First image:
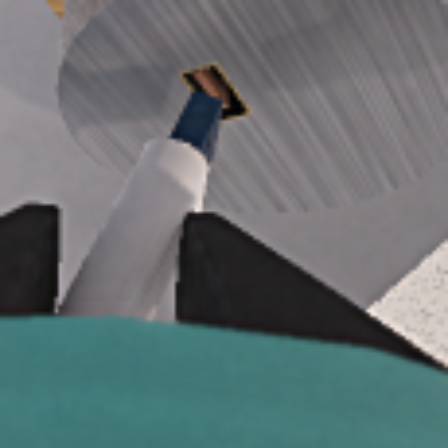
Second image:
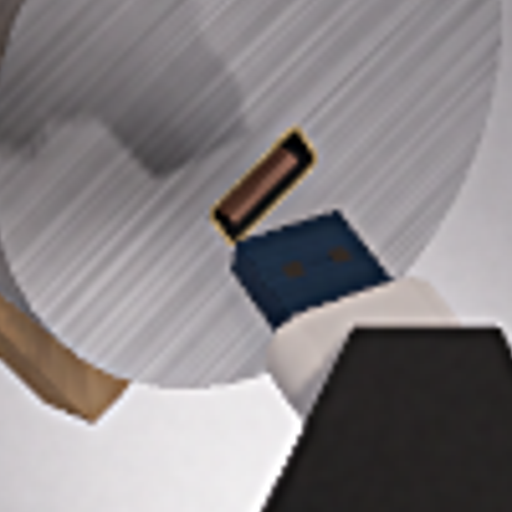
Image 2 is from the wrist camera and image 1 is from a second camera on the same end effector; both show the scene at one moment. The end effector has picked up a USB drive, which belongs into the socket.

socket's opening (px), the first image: [216, 93]
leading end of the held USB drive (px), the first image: [204, 122]
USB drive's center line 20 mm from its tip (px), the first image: [152, 226]
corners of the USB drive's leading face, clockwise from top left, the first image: [193, 88], [224, 99], [215, 154], [186, 144]
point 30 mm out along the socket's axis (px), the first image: [216, 274]
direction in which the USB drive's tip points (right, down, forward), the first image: [0.44, -0.76, 0.47]
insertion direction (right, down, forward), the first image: [0.09, -0.89, 0.45]
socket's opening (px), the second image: [264, 185]
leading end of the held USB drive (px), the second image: [284, 238]
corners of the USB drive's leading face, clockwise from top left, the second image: [234, 239], [338, 207], [330, 237], [228, 270]
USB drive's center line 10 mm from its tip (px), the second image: [335, 308]
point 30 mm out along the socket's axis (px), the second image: [461, 297]
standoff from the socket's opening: 7.6 mm
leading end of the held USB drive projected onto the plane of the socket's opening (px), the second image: [239, 212]
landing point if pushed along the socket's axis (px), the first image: [204, 79]
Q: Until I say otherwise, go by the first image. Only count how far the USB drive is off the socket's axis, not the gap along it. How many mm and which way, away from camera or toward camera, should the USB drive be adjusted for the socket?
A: 3.5 mm away from the camera.
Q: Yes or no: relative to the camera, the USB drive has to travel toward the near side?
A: No
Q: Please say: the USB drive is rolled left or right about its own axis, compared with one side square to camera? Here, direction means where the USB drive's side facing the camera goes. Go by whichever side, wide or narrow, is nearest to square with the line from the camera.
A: left
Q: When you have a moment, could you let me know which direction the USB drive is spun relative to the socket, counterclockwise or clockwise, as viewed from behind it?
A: Clockwise
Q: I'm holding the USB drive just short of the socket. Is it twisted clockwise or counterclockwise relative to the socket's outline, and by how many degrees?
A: Clockwise, 29 degrees.
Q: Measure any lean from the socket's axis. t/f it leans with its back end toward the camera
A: true
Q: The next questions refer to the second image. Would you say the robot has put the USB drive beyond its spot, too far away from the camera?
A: No
